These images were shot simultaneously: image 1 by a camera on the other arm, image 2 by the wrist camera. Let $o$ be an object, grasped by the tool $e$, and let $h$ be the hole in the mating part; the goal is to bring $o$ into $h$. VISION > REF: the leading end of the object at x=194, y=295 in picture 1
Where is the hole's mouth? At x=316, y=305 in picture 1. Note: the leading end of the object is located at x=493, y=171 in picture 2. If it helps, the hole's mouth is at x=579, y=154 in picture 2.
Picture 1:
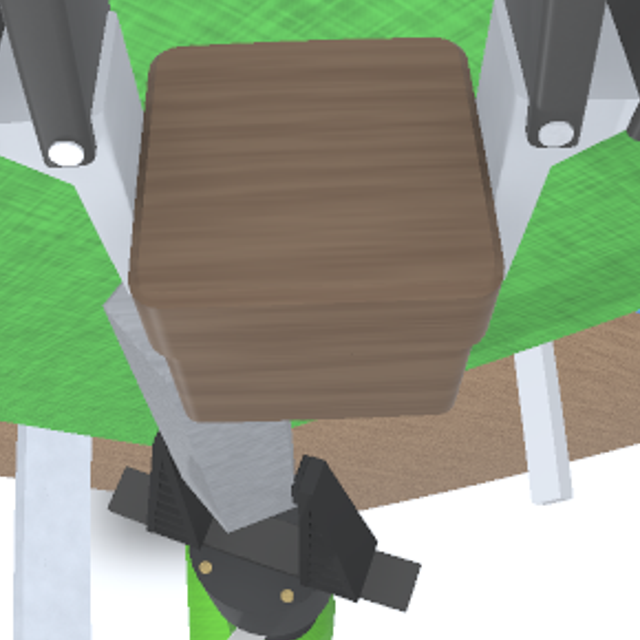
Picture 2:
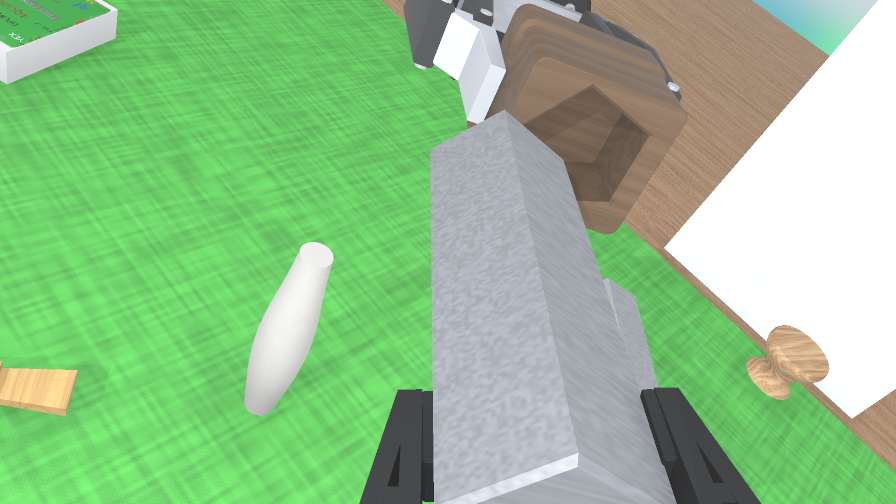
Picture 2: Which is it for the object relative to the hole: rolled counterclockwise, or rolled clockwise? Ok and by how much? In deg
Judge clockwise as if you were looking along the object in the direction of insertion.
Clockwise, 3°

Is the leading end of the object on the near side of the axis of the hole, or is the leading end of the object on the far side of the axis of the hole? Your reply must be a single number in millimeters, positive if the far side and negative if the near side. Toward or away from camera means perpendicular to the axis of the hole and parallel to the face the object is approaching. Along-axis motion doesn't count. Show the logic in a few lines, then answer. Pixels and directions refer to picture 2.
Picture 2: tip at x=493, y=171, hole at x=579, y=154
Picture 1: tip at x=194, y=295, hole at x=316, y=305
Let g be the gap along the axis, d the offset away from picture 2's camera, and s the offset to the right in picture 2
s ≈ -25.2 mm
In picture 2 it looks -4.0 mm out along the axis: 0.5 g + 0.86 d + 0.1 s = -4.0
In picture 1 it looks -2.7 mm out along the axis: 0.49 g - 0.69 d + 0.53 s = -2.7
Solving: g = 10.6 mm, d = -7.9 mm
=> -7.9

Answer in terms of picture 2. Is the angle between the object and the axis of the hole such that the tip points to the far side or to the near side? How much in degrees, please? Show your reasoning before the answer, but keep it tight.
Tip at x=493, y=171
50 mm back along its center line: x=511, y=280
If it were straight, that would be at x=509, y=280
The difference has a component of 0.8 px to the far side
At about 3.46 px/mm, that's 0.8 / 3.46 = 0.2 mm
Its back end leans asin(0.2 / 50) = 0° that way
=> 0°

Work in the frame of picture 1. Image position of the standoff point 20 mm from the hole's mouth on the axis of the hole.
x=317, y=353

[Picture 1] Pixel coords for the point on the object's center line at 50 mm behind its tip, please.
x=221, y=394

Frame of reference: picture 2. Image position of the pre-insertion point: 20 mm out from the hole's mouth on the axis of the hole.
x=592, y=188

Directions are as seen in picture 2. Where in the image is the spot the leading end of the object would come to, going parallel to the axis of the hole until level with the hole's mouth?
x=491, y=154

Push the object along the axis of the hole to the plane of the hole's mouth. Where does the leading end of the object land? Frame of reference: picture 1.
x=187, y=268
